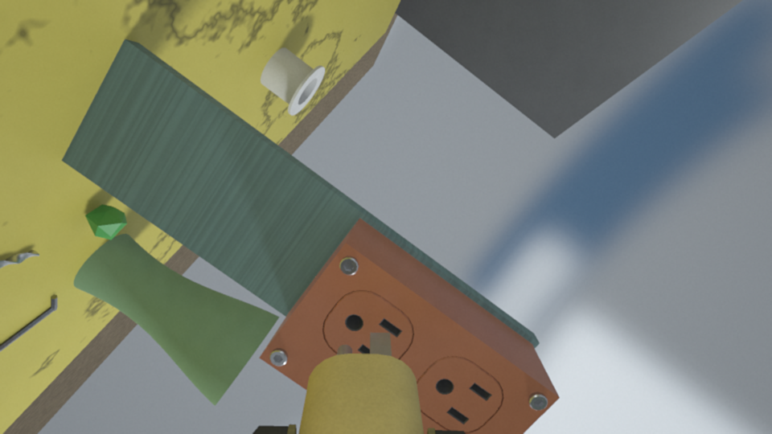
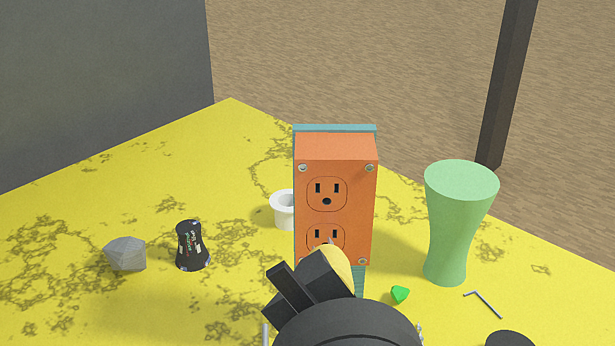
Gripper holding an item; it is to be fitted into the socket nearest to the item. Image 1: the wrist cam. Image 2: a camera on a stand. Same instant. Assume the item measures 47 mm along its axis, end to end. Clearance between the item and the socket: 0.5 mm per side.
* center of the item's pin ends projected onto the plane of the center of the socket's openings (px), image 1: (367, 333)
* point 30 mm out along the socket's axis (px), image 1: (355, 386)
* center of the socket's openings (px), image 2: (325, 239)
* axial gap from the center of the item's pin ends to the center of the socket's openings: 10.8 mm
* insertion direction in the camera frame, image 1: [0.07, -0.23, 0.97]
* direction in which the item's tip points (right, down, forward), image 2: [-0.04, -0.41, 0.91]
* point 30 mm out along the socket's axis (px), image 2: (326, 268)
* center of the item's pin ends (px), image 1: (363, 350)
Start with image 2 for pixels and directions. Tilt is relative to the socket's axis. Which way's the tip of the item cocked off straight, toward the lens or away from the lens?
Away
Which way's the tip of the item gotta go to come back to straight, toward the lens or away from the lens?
Toward
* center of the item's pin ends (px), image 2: (326, 249)
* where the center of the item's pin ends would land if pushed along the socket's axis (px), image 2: (326, 239)
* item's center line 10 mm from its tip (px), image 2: (327, 257)
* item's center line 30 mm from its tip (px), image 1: (361, 426)
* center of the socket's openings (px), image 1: (367, 332)
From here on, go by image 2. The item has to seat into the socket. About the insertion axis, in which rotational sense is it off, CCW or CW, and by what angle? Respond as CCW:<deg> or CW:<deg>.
CCW:33
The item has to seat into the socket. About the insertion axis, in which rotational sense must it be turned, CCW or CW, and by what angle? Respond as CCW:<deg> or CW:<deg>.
CW:33
